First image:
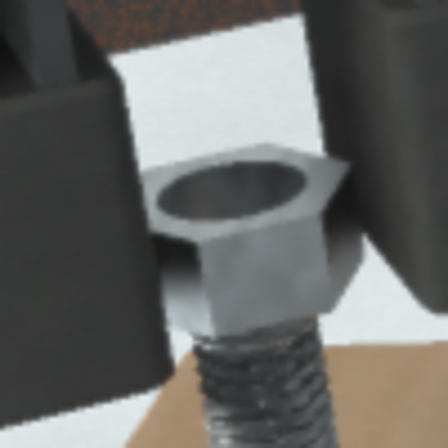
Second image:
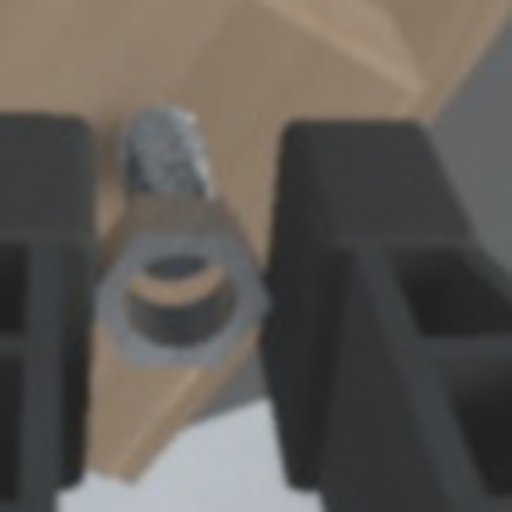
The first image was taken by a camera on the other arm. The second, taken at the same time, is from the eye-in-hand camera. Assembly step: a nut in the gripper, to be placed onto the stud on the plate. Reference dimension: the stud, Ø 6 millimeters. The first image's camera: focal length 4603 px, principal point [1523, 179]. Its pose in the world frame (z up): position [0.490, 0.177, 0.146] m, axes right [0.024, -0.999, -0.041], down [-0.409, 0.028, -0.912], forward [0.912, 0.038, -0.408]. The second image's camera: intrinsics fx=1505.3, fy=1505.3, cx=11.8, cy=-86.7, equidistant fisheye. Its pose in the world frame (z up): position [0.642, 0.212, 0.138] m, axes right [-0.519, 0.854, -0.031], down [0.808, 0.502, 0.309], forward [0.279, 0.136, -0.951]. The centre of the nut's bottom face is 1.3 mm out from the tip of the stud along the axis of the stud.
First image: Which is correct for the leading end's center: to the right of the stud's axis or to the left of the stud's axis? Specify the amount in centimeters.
0.00 cm
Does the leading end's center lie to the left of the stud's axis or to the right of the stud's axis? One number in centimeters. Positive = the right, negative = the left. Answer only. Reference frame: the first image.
0.00
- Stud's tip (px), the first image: [253, 317]
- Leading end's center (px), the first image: [249, 291]
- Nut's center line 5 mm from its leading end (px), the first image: [232, 192]
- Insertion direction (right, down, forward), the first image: [0.04, 0.91, 0.41]
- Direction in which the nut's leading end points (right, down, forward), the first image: [0.04, 0.91, 0.41]
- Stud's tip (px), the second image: [174, 246]
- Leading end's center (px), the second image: [174, 259]
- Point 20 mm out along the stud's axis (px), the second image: [198, 439]
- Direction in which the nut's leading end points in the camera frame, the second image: [0.03, -0.31, 0.95]
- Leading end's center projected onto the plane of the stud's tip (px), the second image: [173, 248]
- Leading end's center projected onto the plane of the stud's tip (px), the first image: [253, 316]
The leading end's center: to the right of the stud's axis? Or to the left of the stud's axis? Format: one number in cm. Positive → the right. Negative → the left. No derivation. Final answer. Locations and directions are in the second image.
-0.01
